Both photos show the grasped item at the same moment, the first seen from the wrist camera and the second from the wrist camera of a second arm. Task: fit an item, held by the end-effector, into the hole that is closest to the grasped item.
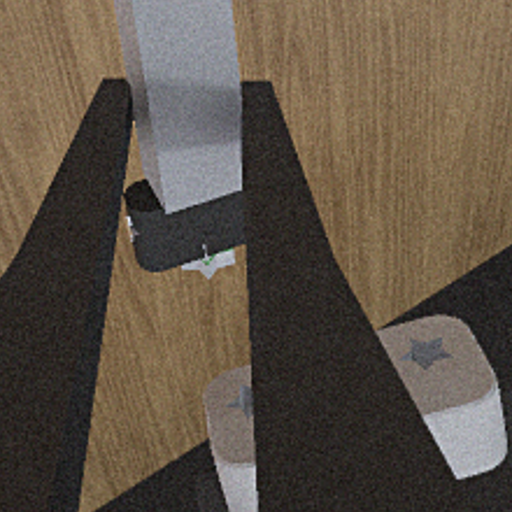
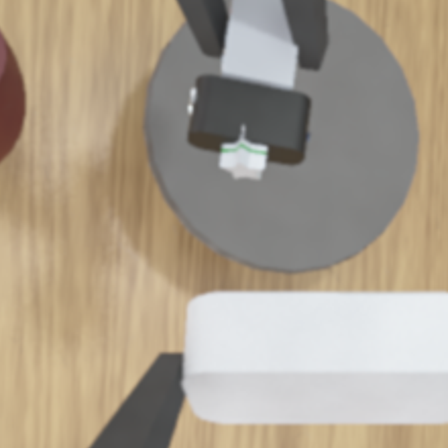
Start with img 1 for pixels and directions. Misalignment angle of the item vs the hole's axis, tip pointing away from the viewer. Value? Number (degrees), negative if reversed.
+10

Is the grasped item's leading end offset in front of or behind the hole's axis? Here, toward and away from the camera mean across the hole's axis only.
In front

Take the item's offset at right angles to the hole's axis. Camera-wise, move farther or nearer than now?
Farther

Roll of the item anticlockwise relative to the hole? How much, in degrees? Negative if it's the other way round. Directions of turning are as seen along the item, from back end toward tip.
+13

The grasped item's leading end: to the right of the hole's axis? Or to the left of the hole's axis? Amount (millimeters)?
1.3 mm left

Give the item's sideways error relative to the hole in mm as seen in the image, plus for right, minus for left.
-1.3 mm

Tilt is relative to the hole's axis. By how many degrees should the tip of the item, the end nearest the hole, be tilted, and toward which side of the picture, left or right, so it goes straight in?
6° to the right

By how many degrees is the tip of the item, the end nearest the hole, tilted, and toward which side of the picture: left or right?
6° to the left

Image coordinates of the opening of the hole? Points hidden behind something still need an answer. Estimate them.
[252, 399]

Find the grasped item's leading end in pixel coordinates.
[208, 261]

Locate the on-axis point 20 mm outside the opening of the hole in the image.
[230, 315]

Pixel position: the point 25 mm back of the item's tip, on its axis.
[191, 147]

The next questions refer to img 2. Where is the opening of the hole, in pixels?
[243, 329]

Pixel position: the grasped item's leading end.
[243, 171]

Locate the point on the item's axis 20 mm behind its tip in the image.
[255, 86]

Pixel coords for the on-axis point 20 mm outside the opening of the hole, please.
[247, 242]

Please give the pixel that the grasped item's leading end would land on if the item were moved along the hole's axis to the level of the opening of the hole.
[235, 321]

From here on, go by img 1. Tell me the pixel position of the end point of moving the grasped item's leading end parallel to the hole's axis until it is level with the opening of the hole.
[249, 414]
